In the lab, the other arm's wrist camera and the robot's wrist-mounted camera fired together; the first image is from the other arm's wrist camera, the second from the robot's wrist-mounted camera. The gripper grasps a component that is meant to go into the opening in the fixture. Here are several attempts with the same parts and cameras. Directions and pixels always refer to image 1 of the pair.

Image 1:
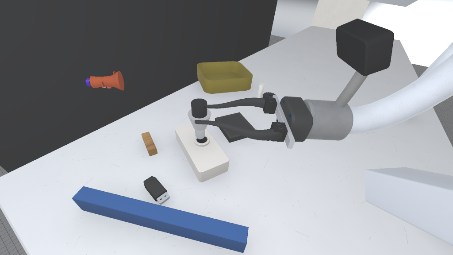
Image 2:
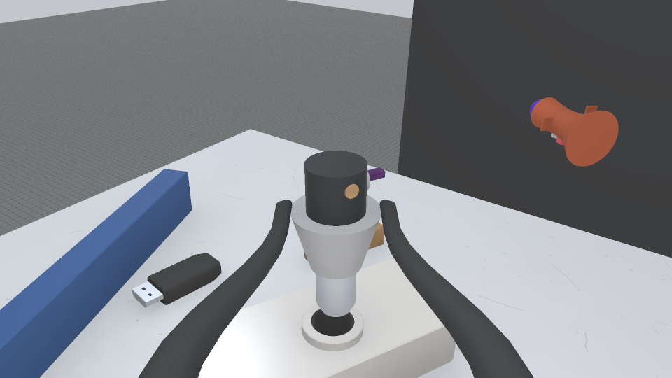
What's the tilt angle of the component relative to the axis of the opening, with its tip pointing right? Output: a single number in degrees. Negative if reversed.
0.2

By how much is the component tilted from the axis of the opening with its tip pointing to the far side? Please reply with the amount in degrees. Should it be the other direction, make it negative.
1.7

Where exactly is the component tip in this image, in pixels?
(200, 136)

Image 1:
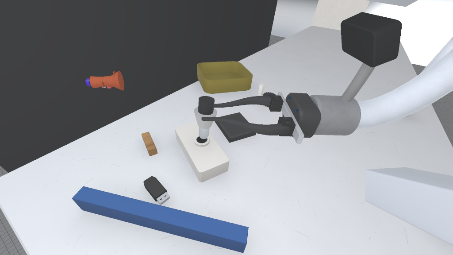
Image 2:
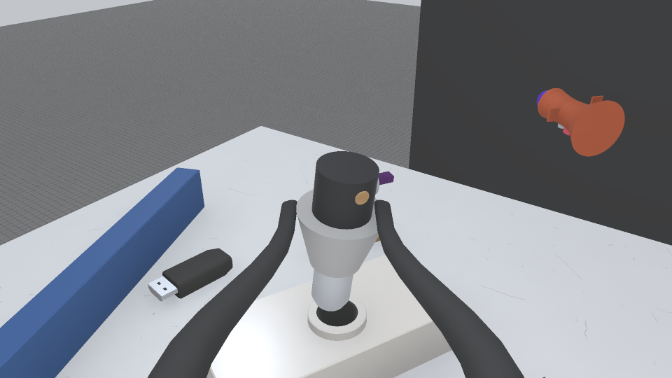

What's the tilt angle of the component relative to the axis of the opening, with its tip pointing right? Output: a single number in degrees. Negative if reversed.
-4.7

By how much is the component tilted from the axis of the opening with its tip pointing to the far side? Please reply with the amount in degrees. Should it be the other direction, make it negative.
-5.5

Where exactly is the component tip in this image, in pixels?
(203, 136)
